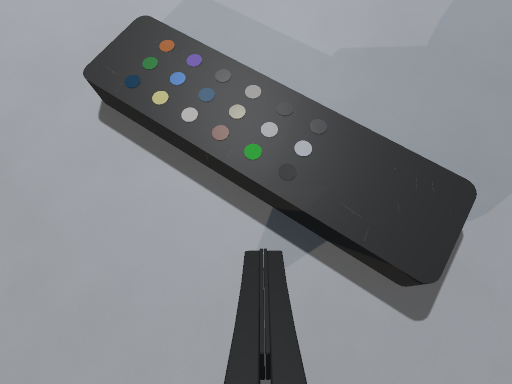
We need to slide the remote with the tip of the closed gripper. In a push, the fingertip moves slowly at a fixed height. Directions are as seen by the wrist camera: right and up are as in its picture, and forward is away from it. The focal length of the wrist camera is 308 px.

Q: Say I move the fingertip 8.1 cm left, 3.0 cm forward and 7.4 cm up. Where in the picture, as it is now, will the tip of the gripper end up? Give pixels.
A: (95, 95)

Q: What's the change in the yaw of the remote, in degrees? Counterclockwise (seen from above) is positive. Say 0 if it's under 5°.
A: 0

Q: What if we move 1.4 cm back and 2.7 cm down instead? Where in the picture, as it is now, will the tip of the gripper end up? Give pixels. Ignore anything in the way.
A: (264, 347)

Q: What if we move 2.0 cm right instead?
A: (315, 260)
